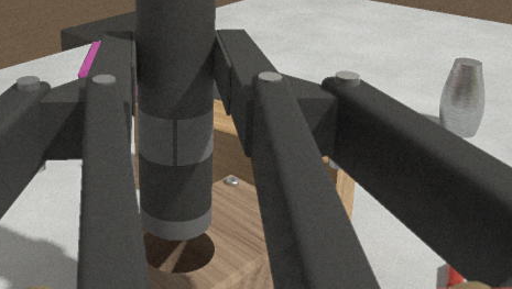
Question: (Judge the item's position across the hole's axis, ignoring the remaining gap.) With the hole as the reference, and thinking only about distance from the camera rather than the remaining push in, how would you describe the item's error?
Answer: Further from the camera than the target
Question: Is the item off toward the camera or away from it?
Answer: away
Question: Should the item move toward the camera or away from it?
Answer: toward
